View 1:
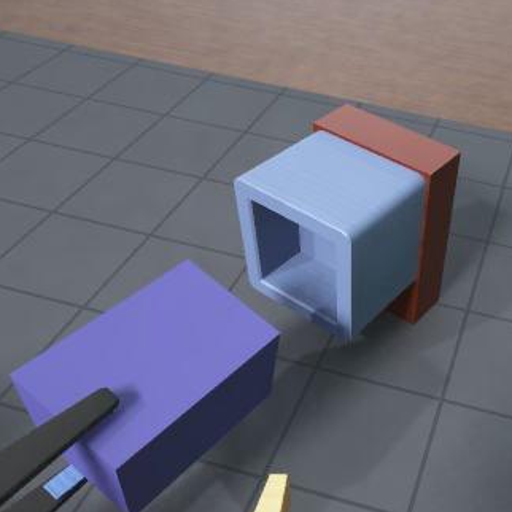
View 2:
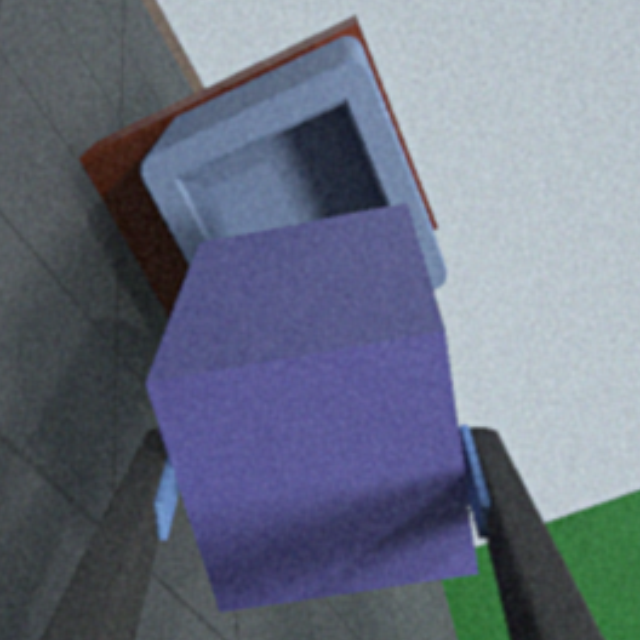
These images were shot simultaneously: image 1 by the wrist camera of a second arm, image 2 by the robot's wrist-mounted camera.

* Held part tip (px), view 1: x=231, y=330
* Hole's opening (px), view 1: x=293, y=264
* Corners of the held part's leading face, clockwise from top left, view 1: x=188, y=259, x=280, y=332, x=270, y=393, x=191, y=328
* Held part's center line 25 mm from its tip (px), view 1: x=170, y=377
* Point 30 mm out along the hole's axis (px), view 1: x=234, y=308
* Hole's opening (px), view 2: x=298, y=225
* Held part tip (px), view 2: x=322, y=320
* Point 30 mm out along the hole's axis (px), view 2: x=295, y=270
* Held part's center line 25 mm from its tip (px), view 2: x=322, y=378
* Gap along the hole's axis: 39 mm
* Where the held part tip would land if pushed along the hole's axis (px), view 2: x=322, y=254
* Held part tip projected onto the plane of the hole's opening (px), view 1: x=310, y=269
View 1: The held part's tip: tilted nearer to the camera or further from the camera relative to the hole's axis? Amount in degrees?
0°
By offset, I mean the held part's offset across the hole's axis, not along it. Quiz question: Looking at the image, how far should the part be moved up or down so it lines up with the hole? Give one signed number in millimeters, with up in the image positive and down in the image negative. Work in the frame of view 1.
+5 mm
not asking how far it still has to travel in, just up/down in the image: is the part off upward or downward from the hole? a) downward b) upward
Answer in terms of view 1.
a
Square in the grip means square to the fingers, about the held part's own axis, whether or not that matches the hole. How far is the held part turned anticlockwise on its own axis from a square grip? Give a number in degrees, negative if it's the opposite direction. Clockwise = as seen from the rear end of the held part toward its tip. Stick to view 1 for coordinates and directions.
11
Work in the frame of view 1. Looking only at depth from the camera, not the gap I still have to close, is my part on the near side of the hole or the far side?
It's on the near side.
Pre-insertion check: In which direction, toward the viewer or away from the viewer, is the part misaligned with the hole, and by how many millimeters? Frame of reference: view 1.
Toward the viewer, 7 mm
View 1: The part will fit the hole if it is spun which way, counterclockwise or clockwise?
counterclockwise
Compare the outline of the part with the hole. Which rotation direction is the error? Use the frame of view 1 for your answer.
Clockwise
